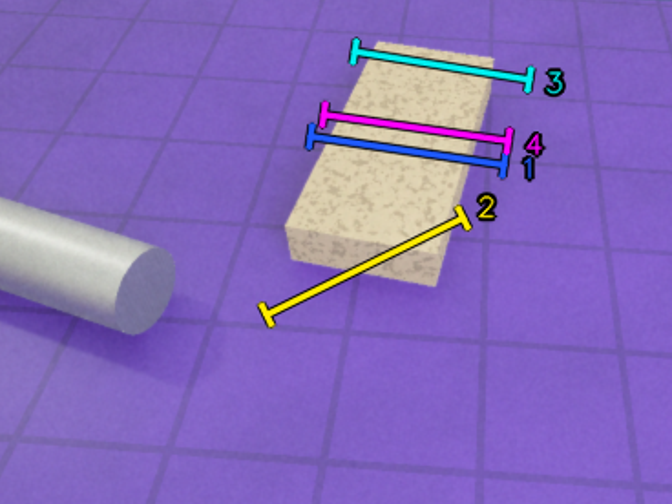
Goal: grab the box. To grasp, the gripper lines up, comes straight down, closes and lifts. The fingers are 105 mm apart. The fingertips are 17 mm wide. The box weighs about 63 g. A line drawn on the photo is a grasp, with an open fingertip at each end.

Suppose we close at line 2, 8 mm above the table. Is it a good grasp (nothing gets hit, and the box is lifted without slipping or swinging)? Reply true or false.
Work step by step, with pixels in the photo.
Open fingertips: [266, 314] and [463, 218]
Way in: a finger hits the box at [456, 185].
Answer: false
